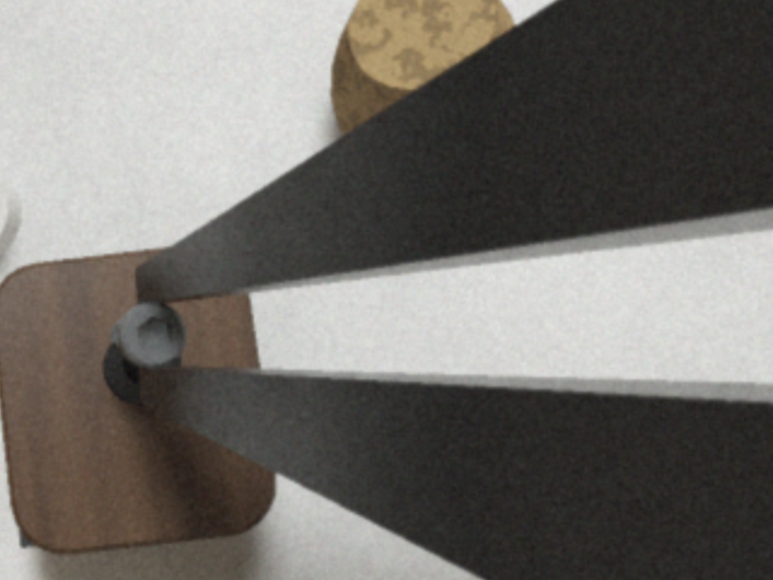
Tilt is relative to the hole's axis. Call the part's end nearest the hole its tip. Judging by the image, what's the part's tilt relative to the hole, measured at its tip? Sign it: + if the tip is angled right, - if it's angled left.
-5.2°
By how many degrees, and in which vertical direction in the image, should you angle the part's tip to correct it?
7.1° down
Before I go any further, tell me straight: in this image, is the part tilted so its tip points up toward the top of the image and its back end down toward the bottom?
Yes
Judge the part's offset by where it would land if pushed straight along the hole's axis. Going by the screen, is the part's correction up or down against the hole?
The correction is down on the screen.
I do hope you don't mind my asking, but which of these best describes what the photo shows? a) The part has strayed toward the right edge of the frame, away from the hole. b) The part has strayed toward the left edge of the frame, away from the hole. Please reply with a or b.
b
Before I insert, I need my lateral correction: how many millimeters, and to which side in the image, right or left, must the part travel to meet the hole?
3.5 mm, right
